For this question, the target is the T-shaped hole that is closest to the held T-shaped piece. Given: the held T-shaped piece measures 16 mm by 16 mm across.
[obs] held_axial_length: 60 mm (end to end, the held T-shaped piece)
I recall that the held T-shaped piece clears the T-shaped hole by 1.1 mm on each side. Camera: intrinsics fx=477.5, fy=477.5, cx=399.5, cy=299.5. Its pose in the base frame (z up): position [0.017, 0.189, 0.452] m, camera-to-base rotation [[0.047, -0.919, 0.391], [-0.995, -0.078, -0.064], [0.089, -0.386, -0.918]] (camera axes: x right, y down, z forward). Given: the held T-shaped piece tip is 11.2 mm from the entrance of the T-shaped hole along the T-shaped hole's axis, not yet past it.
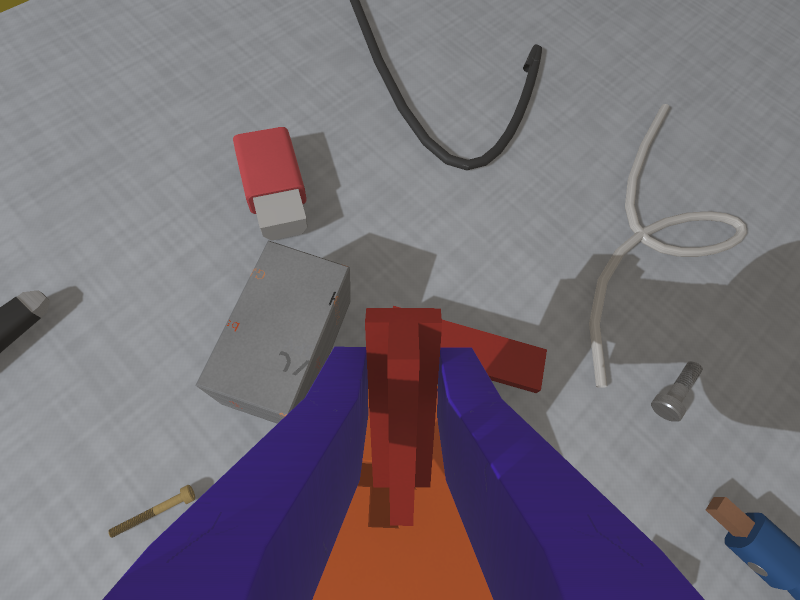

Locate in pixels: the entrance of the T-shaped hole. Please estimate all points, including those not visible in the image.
[385, 492]
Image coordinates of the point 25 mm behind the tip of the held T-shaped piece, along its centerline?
[402, 440]
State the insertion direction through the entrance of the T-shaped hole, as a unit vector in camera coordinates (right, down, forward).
[-0.10, 0.59, 0.80]
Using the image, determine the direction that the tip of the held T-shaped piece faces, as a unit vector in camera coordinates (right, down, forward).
[0.00, 0.81, 0.59]
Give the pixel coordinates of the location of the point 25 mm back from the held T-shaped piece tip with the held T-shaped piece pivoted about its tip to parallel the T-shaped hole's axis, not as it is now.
[412, 469]
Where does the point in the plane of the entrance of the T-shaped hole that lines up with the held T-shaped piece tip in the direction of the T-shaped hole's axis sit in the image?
[397, 507]
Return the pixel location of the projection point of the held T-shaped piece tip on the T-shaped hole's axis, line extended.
[388, 482]
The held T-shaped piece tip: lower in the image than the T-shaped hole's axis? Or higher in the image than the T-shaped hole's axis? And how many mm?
4 mm lower
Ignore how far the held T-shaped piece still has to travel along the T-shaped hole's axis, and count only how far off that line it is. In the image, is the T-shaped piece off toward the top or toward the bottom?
Bottom
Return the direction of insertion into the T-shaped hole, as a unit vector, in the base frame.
[-0.24, 0.00, -0.97]
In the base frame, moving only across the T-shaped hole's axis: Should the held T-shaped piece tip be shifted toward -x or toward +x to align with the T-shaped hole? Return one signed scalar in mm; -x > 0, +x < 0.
-4
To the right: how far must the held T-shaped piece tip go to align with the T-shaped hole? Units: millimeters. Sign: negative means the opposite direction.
-4
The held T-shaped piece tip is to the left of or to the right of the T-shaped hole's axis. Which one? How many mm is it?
4 mm right
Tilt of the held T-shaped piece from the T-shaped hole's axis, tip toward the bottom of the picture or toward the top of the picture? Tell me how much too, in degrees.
17° down
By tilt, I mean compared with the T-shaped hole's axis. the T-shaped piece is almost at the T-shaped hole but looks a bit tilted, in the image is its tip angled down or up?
its tip is angled down.
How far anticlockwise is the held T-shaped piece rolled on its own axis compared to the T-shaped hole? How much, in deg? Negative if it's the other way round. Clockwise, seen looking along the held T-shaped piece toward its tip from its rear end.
0
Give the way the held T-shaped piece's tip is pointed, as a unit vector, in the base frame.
[-0.51, -0.10, -0.86]
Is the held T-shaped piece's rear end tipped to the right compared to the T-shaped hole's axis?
No
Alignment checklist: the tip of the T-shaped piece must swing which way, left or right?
left
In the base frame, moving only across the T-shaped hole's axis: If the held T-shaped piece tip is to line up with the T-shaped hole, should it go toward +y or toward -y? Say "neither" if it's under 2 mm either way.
+y
